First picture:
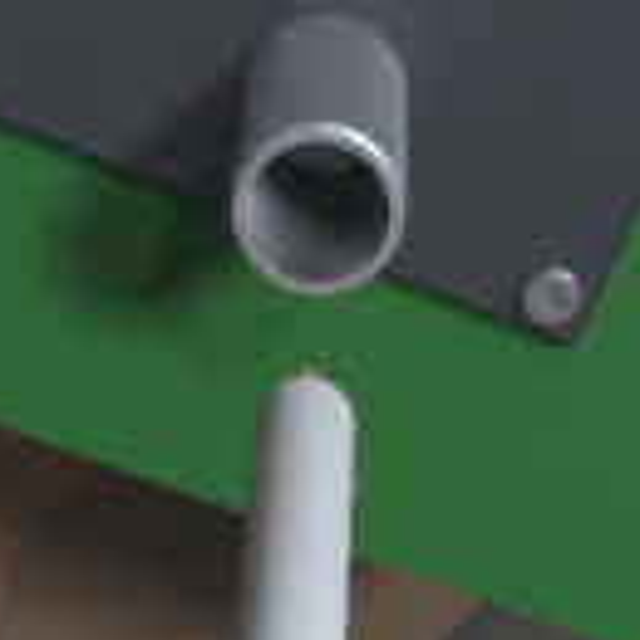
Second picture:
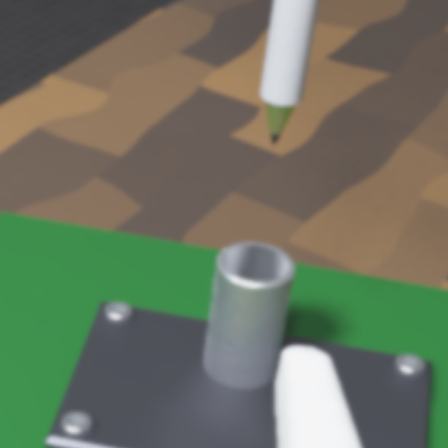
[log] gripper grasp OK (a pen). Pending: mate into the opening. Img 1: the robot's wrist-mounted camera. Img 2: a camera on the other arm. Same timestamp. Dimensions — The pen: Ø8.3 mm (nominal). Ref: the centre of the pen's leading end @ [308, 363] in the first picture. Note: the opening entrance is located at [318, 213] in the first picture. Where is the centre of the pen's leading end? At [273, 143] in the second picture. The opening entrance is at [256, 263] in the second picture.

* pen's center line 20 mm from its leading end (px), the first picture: [300, 479]
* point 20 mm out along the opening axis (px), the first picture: [311, 309]
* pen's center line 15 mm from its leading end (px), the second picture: [284, 75]
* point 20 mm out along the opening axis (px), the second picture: [269, 181]
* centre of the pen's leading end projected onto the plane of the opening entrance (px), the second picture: [255, 260]
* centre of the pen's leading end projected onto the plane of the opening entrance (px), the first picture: [317, 223]
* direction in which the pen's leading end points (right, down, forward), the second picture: [-0.06, 0.76, 0.65]
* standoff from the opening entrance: 28.3 mm
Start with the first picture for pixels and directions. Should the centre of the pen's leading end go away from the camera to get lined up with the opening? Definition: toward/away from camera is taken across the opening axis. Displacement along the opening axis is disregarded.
no
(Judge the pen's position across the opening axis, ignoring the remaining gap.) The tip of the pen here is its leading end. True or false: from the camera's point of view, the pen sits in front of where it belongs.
False
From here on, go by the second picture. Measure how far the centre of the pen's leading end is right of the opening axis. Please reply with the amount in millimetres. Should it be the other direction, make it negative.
-0.3
